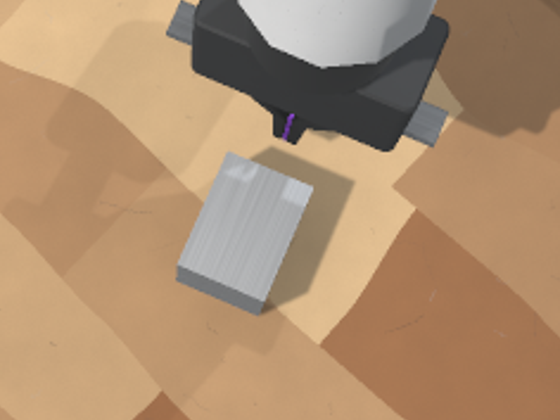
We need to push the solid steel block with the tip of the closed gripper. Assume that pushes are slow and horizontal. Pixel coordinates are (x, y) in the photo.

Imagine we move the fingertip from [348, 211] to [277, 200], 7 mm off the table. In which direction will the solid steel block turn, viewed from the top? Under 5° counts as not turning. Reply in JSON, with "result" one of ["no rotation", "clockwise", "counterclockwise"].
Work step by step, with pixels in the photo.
In the photo, it goes mostly left.
The center of mass is at [243, 235]. Projected to the push's height, it's at [241, 241].
The push's line passes above the center of mass.
Pushing left, above the center of mass, turns it counterclockwise.
Answer: {"result": "counterclockwise"}
